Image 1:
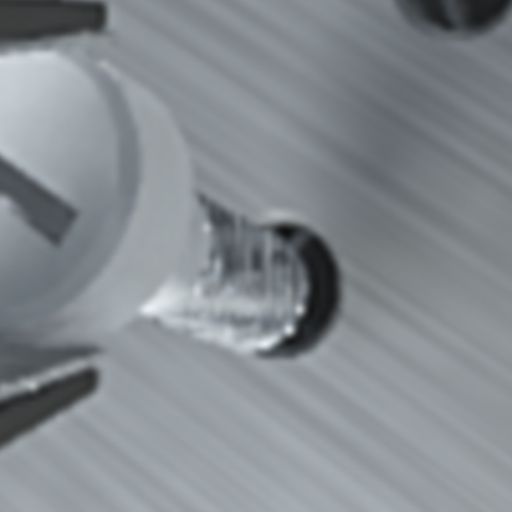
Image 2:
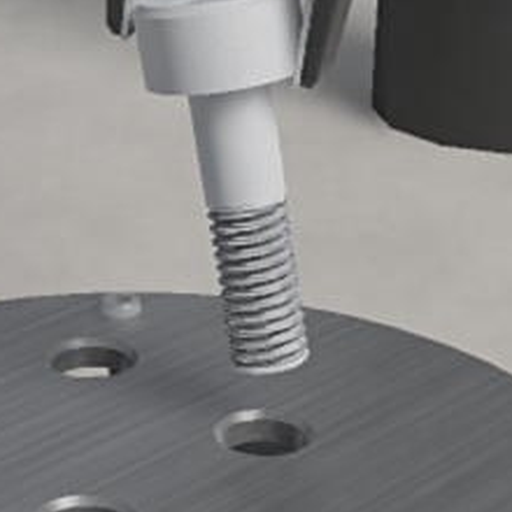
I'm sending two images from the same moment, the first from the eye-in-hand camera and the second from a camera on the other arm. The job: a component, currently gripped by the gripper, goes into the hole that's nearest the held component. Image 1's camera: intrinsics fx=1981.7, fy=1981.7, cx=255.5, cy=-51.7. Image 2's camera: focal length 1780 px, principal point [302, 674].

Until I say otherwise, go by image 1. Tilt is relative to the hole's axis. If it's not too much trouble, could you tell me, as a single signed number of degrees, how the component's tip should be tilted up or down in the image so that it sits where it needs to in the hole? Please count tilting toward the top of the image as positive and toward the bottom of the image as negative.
+10°
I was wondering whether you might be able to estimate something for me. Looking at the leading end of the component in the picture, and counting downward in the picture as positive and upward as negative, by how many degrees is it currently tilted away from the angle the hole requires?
+10°
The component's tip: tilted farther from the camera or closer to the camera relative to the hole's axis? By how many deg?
farther, 5°
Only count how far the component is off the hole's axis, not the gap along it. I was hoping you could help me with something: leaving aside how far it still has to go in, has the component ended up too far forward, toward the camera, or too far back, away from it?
forward
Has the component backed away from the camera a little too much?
No
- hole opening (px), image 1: [278, 284]
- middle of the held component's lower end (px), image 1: [252, 290]
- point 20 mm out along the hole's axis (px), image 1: [188, 289]
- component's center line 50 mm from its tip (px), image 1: [11, 182]
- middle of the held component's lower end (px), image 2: [270, 360]
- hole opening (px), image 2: [264, 432]
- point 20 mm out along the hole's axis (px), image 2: [267, 309]
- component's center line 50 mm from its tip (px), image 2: [217, 11]
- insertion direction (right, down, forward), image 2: [-0.04, 0.82, 0.57]
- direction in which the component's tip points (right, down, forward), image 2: [0.14, 0.86, 0.49]
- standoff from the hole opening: 10.8 mm
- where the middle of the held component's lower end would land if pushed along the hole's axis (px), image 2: [268, 426]
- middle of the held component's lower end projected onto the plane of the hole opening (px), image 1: [298, 288]
